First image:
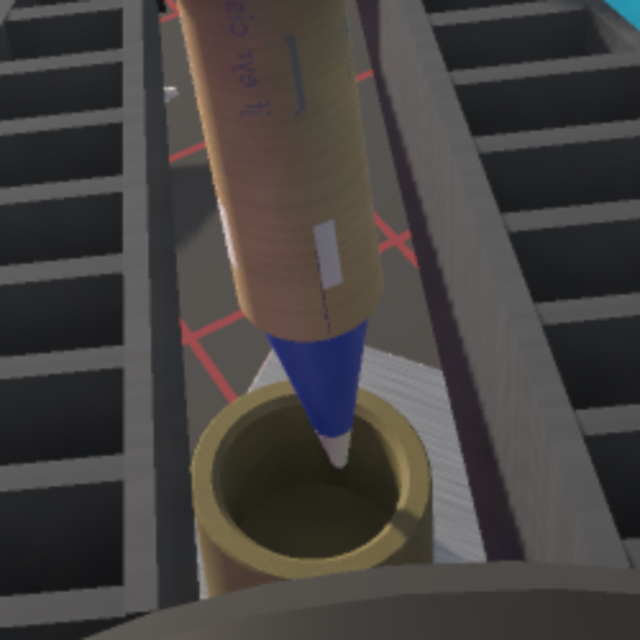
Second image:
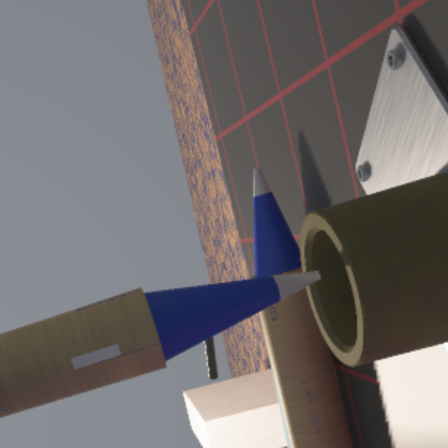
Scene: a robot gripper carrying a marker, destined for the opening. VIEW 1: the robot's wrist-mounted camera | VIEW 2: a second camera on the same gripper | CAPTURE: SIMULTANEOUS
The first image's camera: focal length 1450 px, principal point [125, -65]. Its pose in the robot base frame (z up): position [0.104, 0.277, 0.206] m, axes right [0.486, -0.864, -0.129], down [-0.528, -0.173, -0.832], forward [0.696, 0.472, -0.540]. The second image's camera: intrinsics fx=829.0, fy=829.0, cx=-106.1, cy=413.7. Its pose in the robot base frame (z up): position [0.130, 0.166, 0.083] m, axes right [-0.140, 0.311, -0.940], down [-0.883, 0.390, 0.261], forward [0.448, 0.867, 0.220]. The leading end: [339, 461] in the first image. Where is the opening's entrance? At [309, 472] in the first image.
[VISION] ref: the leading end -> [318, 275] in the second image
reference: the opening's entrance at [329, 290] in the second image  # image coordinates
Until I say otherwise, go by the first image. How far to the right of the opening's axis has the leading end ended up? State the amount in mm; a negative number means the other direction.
4.4
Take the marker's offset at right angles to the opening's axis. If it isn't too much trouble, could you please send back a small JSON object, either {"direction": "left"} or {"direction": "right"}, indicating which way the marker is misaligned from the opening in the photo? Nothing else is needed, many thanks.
{"direction": "right"}
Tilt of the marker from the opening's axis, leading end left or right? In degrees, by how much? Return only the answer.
3 degrees right
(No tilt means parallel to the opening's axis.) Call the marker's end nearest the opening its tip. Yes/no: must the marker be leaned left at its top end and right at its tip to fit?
no
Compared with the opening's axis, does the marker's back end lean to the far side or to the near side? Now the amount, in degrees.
1 degree to the far side
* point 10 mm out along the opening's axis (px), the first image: [305, 427]
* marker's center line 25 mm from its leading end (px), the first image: [318, 338]
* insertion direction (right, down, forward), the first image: [0.13, 0.83, 0.54]
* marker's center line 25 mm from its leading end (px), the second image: [198, 313]
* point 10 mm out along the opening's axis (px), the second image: [280, 303]
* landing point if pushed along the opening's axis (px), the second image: [328, 272]
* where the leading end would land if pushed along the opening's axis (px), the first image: [340, 470]
